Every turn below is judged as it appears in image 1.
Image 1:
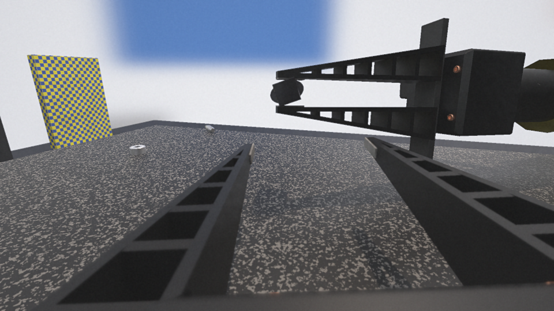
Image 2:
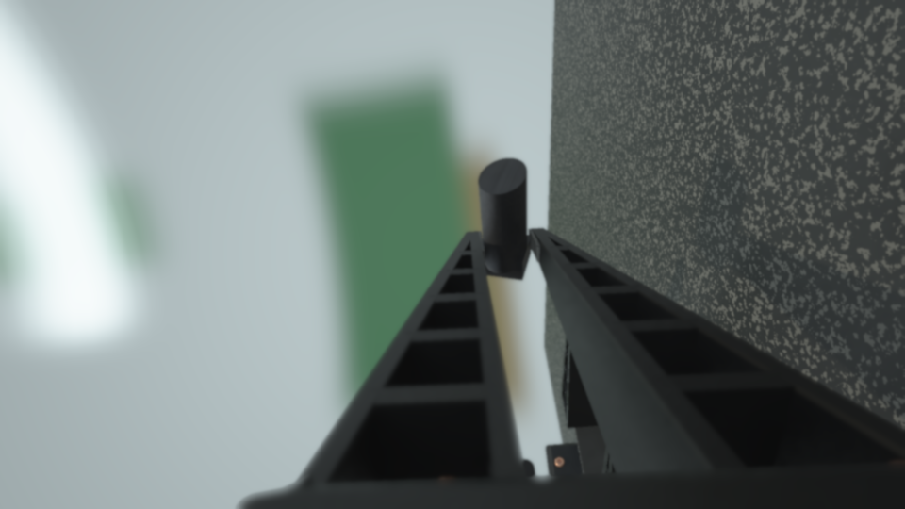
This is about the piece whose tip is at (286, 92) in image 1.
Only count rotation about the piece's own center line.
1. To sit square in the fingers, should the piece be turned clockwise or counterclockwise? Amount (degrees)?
clockwise, 19°
